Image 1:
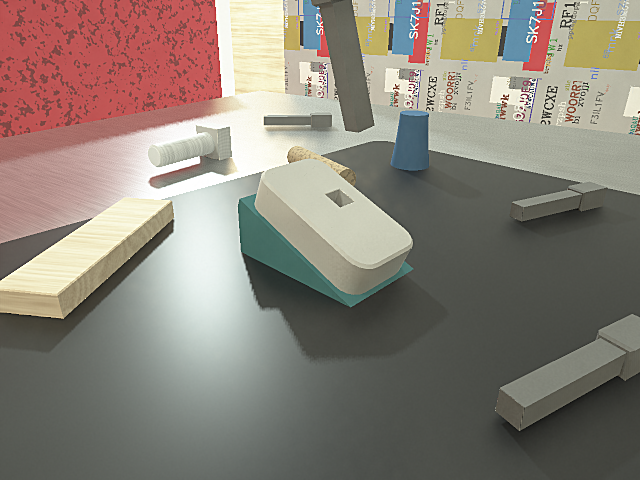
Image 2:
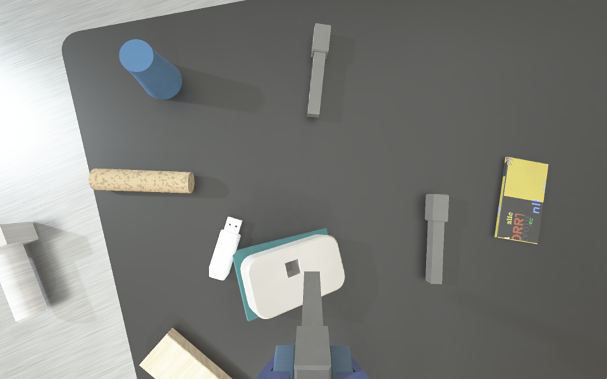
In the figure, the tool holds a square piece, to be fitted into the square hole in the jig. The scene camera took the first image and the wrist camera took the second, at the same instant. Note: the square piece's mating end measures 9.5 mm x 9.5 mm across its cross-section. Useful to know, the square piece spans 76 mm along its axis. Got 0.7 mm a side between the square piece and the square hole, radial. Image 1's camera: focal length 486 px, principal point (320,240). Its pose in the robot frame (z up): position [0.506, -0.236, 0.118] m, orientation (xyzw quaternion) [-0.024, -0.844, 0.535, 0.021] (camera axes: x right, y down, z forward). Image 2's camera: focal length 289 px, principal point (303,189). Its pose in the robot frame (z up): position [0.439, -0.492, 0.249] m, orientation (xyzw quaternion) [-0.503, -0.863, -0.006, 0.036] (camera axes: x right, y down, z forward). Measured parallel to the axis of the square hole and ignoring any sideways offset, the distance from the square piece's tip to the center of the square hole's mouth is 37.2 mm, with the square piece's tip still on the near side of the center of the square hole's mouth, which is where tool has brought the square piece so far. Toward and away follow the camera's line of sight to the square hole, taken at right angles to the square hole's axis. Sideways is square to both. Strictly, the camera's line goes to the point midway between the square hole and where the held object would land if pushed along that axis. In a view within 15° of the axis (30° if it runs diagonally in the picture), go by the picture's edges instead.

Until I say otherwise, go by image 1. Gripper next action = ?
Tilt the square piece's tail end 32° right and 7° closer to the camera, pivoting on its tip. Turn it 10° counterclockwise, as seen from its tail end. Move the square piece 3.0 mm right and 2.0 mm closer to the camera. Then slide it straight in.
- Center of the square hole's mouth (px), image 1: (339,197)
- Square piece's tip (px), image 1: (359,128)
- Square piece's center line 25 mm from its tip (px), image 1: (348,71)
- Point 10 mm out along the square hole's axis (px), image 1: (346,181)
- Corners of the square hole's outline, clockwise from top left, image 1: (325,194), (339,188), (354,201), (340,207)
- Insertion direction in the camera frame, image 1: [-0.28, 0.72, 0.63]
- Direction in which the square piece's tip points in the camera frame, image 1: [0.23, 0.86, 0.46]
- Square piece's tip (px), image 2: (312,278)
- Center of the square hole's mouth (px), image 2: (293,268)
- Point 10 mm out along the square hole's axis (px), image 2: (298,270)
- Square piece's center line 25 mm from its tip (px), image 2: (312,301)
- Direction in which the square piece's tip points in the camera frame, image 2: [0.02, -0.20, 0.98]
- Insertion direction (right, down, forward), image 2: [-0.43, 0.11, 0.90]
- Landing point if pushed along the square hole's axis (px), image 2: (288,269)
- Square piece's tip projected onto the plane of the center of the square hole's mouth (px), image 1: (335,193)
